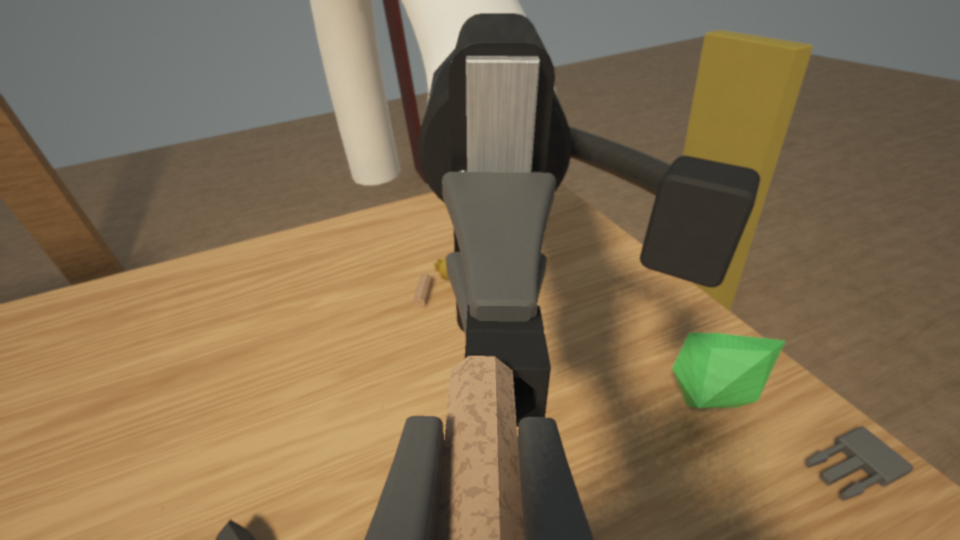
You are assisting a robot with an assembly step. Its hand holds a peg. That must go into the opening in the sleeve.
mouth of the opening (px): [506, 399]
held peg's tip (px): [481, 379]
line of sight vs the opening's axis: 47 degrees
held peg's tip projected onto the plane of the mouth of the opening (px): [481, 371]
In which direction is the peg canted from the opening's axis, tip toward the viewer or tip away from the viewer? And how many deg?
0 degrees
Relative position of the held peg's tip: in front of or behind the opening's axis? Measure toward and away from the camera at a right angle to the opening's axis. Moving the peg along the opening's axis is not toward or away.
in front
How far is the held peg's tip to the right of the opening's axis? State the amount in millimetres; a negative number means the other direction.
-5.0
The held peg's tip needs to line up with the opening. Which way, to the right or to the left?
right
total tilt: 0 degrees
